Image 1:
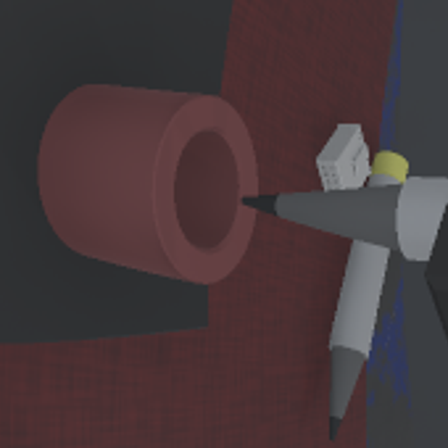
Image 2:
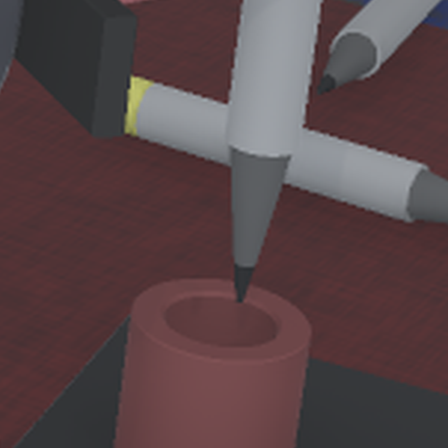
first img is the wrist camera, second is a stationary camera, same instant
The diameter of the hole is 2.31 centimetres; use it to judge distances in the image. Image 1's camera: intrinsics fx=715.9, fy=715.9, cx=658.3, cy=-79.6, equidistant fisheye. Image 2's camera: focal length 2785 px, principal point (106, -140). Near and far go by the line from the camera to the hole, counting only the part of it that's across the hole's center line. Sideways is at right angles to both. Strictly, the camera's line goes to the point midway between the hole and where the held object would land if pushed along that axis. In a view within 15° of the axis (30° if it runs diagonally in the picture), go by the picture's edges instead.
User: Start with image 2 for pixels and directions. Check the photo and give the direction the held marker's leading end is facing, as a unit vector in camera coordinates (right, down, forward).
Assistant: [-0.11, 0.95, 0.30]
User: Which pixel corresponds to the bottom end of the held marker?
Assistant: (239, 301)
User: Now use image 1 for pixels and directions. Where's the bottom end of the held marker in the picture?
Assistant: (242, 200)
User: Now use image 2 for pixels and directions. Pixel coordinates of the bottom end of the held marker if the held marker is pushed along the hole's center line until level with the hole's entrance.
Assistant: (236, 325)
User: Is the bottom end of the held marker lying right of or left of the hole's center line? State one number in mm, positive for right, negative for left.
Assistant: 3.1
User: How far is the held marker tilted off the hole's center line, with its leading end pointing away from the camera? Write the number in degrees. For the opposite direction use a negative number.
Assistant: 0
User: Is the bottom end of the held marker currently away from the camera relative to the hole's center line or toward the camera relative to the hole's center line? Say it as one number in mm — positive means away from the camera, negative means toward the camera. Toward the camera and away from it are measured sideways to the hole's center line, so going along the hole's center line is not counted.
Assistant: -1.9
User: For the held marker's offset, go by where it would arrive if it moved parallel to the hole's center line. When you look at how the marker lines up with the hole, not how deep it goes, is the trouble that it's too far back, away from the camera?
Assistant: No
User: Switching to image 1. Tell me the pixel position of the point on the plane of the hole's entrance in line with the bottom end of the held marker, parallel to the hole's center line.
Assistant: (221, 197)
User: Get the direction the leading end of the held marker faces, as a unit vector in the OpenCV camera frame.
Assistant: [-1.00, 0.02, -0.02]
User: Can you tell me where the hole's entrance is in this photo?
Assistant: (211, 190)
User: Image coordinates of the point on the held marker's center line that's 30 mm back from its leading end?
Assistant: (383, 216)
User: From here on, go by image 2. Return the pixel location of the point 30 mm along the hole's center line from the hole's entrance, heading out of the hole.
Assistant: (240, 182)
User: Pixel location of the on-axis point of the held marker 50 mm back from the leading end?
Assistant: (272, 71)
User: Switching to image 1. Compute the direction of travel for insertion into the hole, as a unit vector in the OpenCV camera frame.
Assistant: [-1.00, 0.03, -0.01]
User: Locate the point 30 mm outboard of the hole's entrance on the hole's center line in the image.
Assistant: (349, 206)
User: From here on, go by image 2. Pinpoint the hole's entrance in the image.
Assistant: (221, 318)
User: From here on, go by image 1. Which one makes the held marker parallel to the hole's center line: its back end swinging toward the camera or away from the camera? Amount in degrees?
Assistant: 0°
